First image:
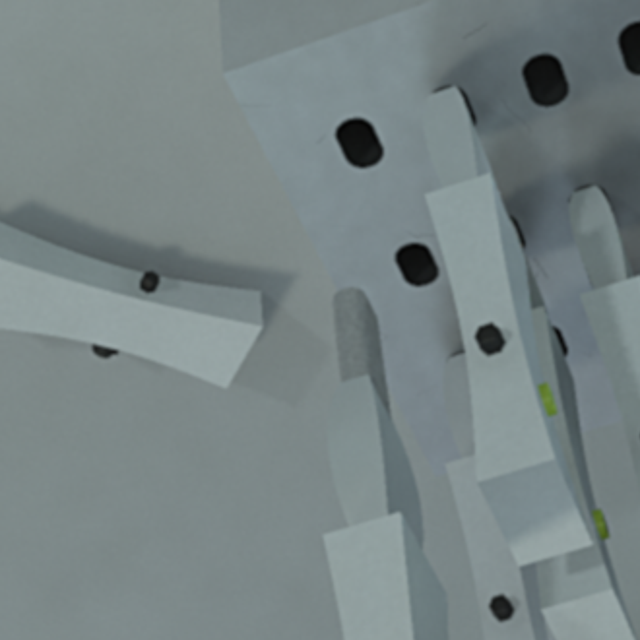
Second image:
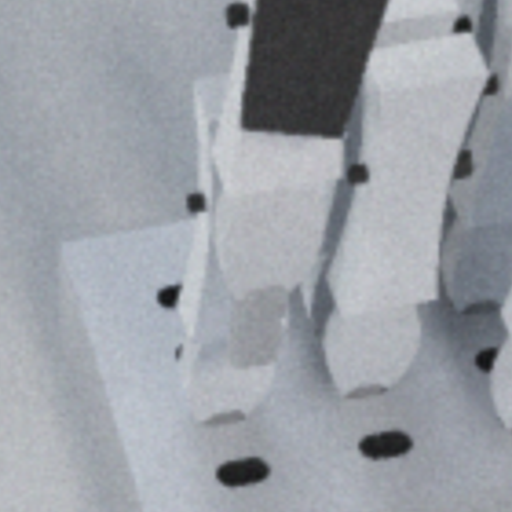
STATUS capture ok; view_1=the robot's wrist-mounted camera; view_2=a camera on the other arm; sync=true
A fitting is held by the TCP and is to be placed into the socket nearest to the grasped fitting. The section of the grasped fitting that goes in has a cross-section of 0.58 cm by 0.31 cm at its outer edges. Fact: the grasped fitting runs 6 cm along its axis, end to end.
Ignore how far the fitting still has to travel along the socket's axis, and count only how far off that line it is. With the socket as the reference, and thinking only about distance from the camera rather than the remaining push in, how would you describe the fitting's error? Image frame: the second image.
Closer to the camera than the target

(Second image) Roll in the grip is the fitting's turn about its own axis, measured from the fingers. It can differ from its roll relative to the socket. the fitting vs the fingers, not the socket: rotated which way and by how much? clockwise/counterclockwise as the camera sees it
counterclockwise, 18°

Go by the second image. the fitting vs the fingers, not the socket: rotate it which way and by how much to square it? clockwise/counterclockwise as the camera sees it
clockwise, 18°

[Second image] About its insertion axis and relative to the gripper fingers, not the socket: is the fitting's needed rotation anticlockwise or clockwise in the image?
clockwise
